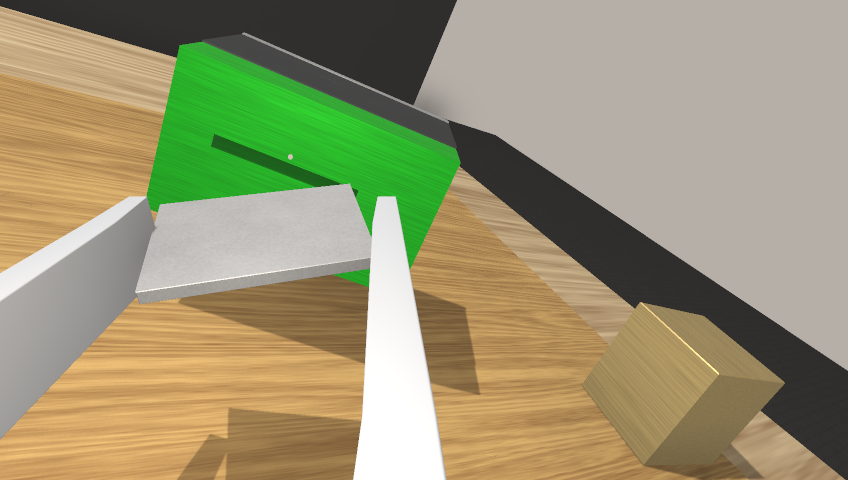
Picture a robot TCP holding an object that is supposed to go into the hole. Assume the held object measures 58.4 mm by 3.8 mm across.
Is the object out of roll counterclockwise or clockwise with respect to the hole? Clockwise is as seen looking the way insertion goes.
Counterclockwise
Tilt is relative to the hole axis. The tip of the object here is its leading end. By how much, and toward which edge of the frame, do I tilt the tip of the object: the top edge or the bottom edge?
8° toward the bottom edge
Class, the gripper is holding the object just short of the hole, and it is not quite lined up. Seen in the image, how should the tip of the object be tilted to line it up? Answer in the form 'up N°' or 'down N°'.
down 8°
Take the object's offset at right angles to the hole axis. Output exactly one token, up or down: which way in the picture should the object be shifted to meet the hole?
down
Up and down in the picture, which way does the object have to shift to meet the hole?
Down
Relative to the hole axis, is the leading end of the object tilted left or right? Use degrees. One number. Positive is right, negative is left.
-15
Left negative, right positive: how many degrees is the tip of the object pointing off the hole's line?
-15°
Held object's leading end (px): (260, 198)
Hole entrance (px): (286, 169)
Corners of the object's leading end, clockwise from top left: (160, 204), (349, 183), (350, 193), (163, 214)
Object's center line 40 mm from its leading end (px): (264, 269)
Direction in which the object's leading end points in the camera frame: [-0.29, -0.52, 0.81]
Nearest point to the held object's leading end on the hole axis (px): (257, 207)
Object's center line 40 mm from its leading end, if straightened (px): (217, 253)
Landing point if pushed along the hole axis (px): (289, 161)
